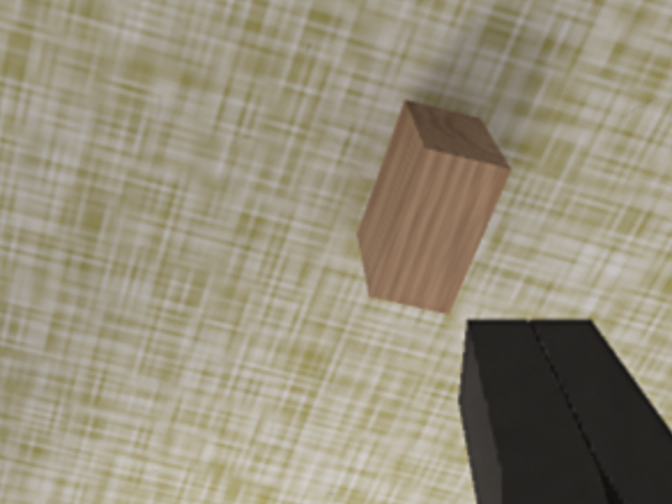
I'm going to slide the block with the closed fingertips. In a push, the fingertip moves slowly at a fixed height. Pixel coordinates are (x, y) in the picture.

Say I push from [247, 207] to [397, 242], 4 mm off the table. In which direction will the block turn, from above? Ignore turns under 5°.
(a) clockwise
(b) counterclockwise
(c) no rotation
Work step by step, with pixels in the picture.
In the picture, it goes mostly right.
The center of mass is at [426, 204]. Projected to the push's height, it's at [419, 185].
The push's line passes below the center of mass.
Pushing right, below the center of mass, turns it counterclockwise.
Answer: b
